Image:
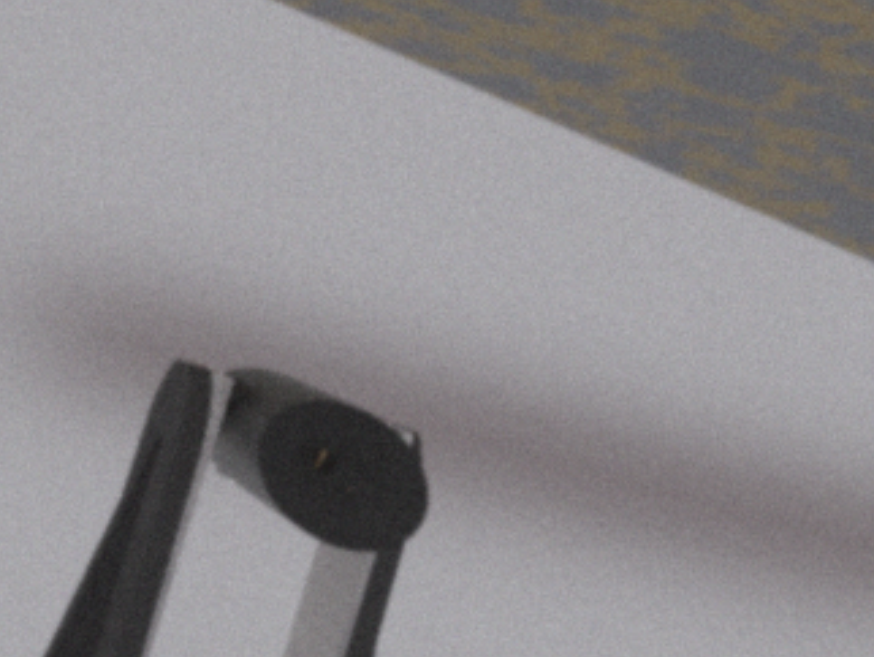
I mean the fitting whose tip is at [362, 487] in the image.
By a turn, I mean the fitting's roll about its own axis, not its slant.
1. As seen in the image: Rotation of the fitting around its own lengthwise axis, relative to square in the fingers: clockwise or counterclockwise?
Clockwise
